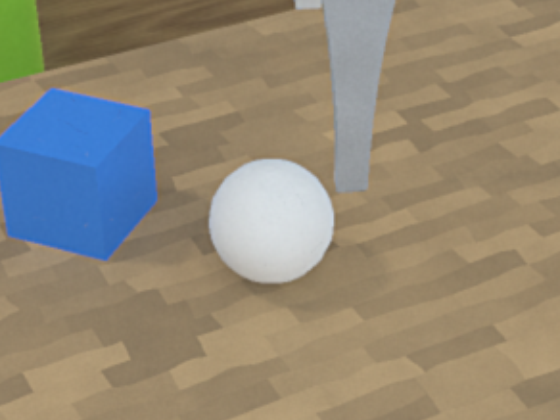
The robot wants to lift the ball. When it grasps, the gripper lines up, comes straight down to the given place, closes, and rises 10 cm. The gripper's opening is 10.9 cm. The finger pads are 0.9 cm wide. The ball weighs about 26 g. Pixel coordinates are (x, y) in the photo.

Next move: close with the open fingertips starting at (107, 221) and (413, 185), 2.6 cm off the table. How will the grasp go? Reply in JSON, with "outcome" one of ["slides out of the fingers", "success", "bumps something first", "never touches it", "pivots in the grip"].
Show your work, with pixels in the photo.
Way in: clear.
The fingers overlap it by 1.8 cm from their tips.
Width at the pads: 4.1 cm
Once gripped, the pads press on it about 15° from head-on.
Weight: about 26 g
Center of mass: (271, 221), 0.5 cm horizontally from the middle of where it's gripped
The pads can hold that.
Answer: {"outcome": "success"}
